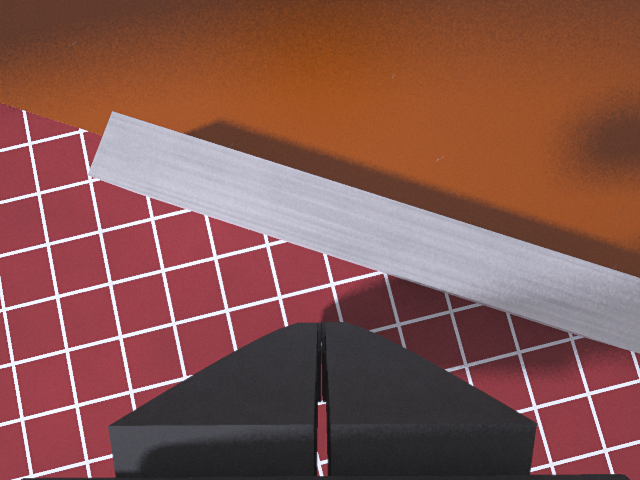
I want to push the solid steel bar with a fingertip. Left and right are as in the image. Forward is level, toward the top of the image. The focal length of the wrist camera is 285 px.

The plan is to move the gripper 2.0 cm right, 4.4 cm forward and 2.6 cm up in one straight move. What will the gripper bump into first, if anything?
The solid steel bar
